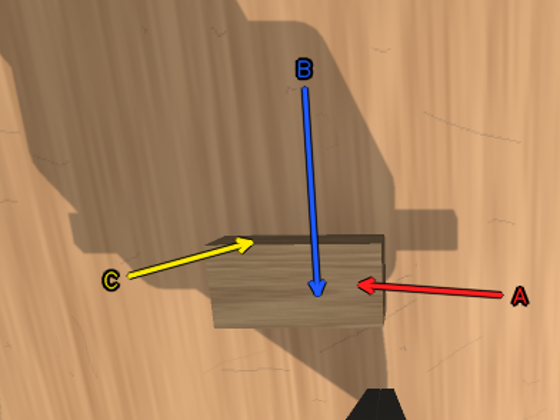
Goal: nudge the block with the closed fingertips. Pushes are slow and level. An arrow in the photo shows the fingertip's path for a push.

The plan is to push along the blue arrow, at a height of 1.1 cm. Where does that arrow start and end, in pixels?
From (304, 88) to (317, 293)

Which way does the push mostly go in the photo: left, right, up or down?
down

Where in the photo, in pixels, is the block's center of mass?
(301, 280)

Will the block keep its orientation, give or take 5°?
No
